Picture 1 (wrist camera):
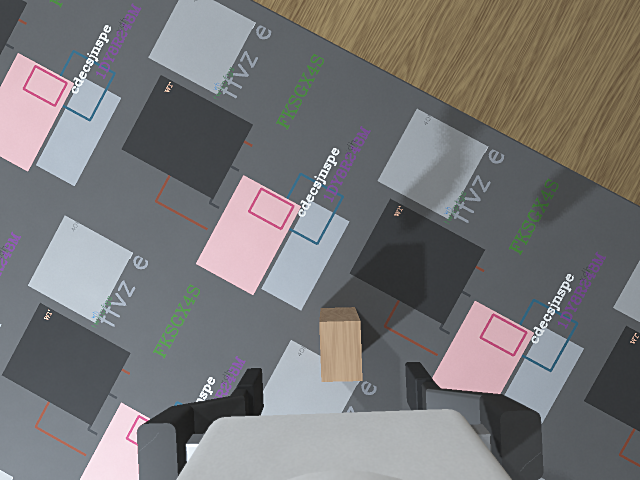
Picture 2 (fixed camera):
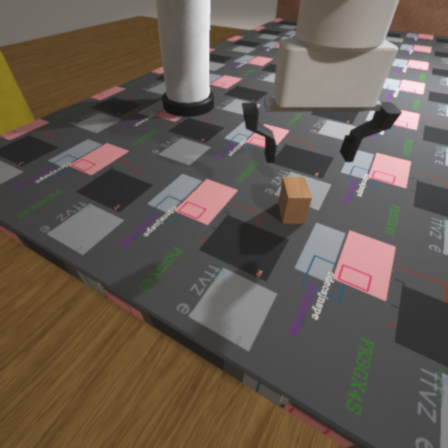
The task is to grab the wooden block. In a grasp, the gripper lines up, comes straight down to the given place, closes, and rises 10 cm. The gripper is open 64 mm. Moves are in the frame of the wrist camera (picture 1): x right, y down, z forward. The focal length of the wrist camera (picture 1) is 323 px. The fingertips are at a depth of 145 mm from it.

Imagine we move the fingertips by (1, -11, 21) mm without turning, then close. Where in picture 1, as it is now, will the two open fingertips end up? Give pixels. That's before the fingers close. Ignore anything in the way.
(273, 347) and (397, 342)

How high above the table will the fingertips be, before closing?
45 mm

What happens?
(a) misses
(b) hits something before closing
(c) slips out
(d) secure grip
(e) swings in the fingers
a

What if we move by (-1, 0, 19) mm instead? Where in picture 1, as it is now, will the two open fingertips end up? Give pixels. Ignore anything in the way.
(267, 371) and (393, 366)

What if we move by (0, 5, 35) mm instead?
(274, 367) and (389, 363)
